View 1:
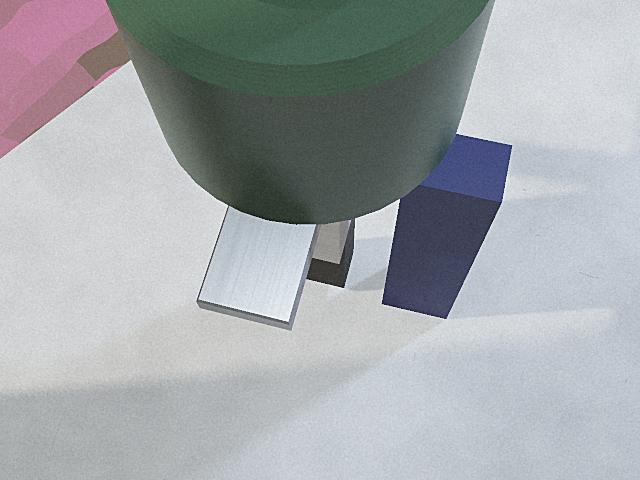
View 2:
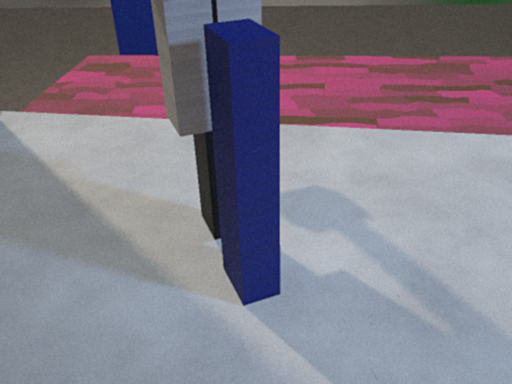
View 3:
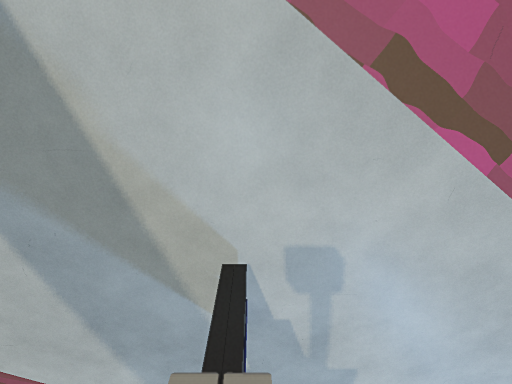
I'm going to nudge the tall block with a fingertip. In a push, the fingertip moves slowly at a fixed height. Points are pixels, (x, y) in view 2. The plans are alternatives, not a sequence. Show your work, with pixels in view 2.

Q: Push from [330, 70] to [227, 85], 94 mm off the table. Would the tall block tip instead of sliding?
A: Center of mass: [246, 174]
The push is 94 mm up, and the edge of the base is 10 mm past the center of mass.
Tipping takes table friction over about 0.1, and most tables have more.
Answer: Yes.

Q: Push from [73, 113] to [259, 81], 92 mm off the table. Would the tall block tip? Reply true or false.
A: Center of mass: [246, 174]
The push is 92 mm up, and the edge of the base is 9 mm past the center of mass.
Tipping takes table friction over about 0.1, and most tables have more.
Answer: true
